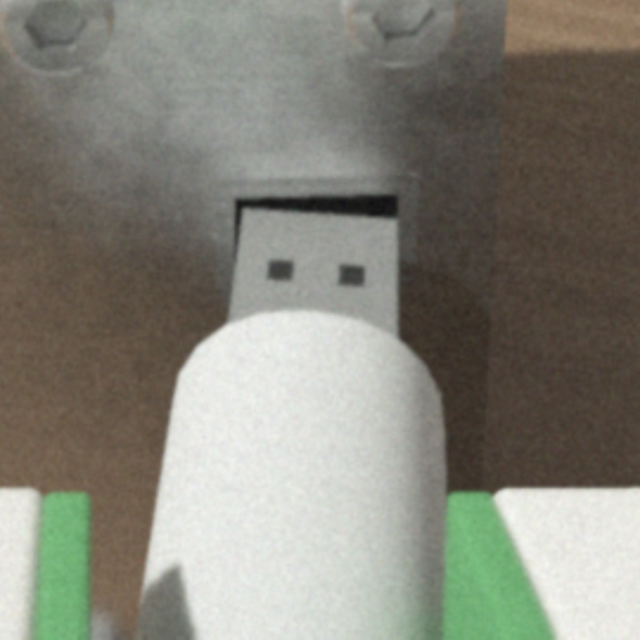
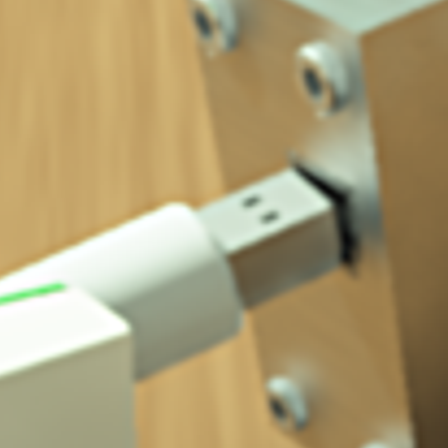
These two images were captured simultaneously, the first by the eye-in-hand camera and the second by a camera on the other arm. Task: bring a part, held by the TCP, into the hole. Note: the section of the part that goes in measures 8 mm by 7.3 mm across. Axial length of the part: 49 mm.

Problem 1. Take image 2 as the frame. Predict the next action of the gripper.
Swing the part's back end 8.9° closer to the camera, pivoting on its tip. Then guide it straight in.
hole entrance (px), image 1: (315, 261)
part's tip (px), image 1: (316, 269)
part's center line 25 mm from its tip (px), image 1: (295, 608)
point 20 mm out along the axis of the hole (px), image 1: (362, 490)
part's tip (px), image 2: (320, 221)
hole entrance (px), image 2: (326, 217)
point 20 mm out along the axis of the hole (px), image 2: (153, 298)
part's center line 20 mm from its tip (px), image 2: (136, 304)
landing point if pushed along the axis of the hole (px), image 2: (327, 218)
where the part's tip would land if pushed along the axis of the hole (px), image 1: (315, 262)
